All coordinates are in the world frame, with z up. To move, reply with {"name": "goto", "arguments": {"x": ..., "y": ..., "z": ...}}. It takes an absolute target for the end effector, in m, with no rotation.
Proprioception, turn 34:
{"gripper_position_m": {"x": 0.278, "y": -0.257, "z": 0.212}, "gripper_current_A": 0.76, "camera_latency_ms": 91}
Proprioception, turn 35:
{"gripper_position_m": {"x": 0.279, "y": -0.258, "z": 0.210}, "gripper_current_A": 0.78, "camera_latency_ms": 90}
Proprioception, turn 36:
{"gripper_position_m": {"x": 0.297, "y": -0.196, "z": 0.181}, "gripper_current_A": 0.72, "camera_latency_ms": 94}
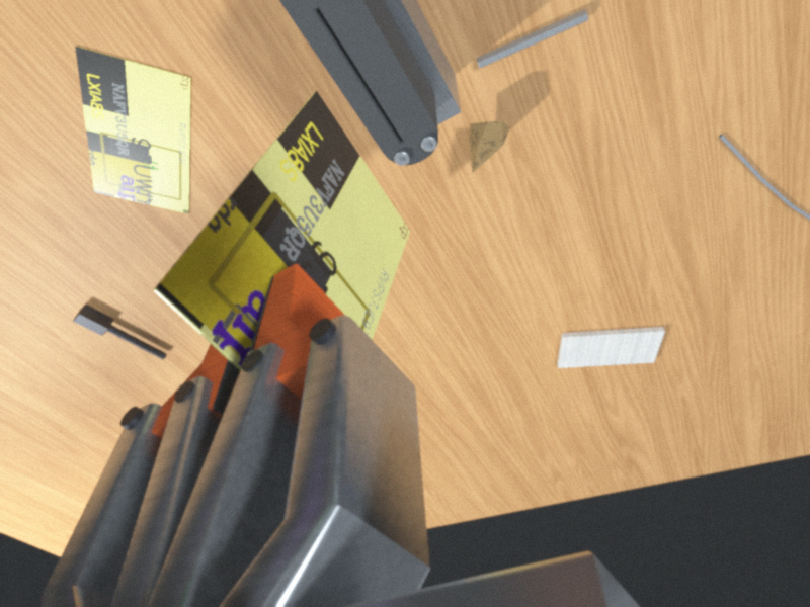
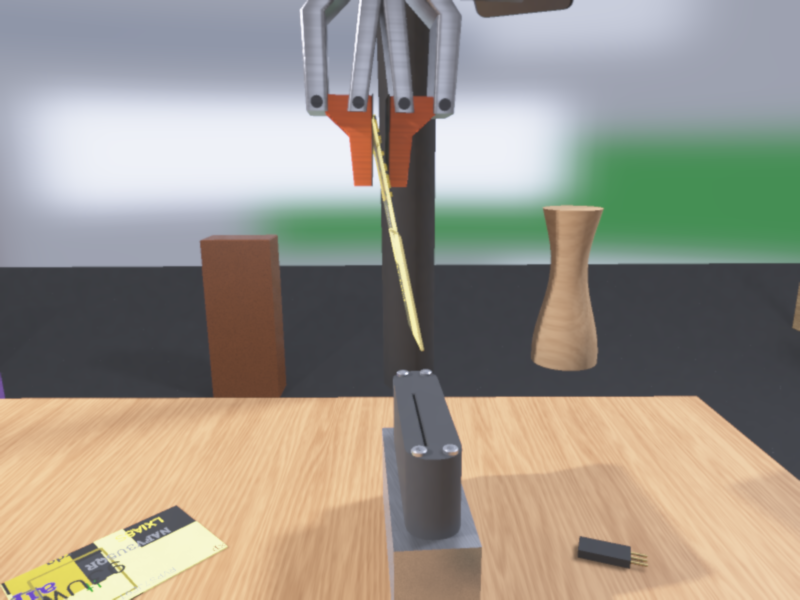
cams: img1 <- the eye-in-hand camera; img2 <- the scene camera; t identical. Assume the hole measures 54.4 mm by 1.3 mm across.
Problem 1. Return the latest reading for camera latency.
94 ms
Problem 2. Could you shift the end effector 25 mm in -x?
{"name": "goto", "arguments": {"x": 0.272, "y": -0.196, "z": 0.181}}
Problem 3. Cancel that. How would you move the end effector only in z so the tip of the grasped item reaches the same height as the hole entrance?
{"name": "goto", "arguments": {"x": 0.297, "y": -0.196, "z": 0.140}}
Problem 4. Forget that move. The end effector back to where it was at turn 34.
{"name": "goto", "arguments": {"x": 0.278, "y": -0.257, "z": 0.212}}
